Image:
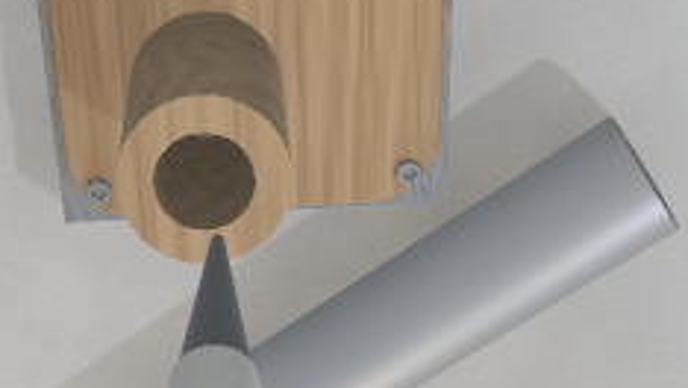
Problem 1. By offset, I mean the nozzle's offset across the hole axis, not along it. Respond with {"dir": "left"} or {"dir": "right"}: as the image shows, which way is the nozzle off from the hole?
{"dir": "right"}

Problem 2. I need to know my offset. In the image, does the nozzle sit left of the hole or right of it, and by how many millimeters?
Right of it, 2.0 mm

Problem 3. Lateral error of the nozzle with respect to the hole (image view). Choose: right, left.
Right

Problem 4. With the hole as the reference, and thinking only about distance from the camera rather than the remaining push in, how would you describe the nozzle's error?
Further from the camera than the target
